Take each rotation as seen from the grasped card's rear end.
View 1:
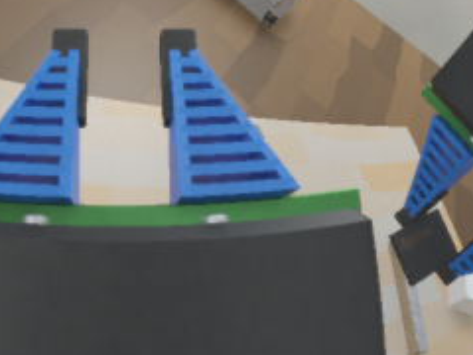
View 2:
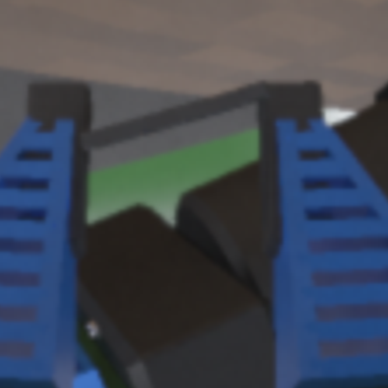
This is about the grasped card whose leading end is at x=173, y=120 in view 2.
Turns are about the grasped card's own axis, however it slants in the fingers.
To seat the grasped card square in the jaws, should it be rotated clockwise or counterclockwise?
clockwise

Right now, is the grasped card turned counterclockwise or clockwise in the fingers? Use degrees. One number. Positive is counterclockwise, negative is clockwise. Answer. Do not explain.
16

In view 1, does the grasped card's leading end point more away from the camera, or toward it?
toward

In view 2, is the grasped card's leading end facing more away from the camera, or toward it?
away
